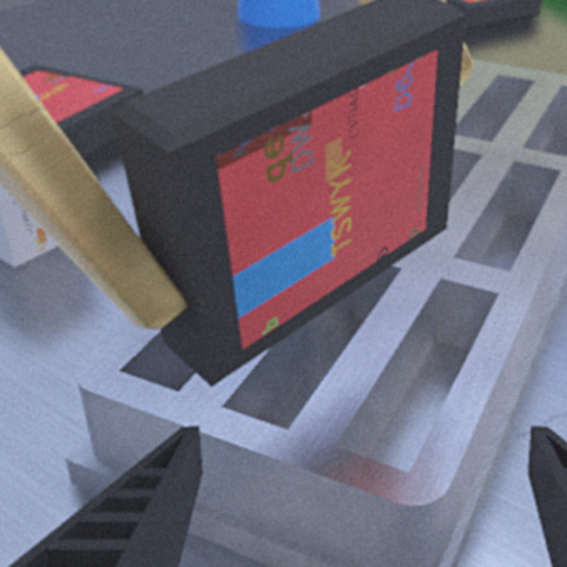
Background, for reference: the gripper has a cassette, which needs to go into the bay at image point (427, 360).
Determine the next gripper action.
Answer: Swing the cassette's top 8° farther from the camera, pivoting on its leading end. Twist it 22° counterclockwise, as seen from its top. Move the cassette 20 mm right and 6 mm farther from the camera. Then slide it straight in.
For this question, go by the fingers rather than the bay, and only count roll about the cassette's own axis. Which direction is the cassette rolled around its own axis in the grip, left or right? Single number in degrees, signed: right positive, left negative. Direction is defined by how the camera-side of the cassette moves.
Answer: -1
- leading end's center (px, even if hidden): (316, 287)
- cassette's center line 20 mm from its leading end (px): (312, 193)
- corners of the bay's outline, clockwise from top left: (440, 278), (499, 293), (409, 472), (335, 446)
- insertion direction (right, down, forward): [-0.02, 0.85, 0.53]
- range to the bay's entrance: 15.5 cm
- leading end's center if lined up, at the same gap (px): (434, 271)
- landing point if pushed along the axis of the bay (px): (318, 378)
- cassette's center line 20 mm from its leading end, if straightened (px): (315, 184)
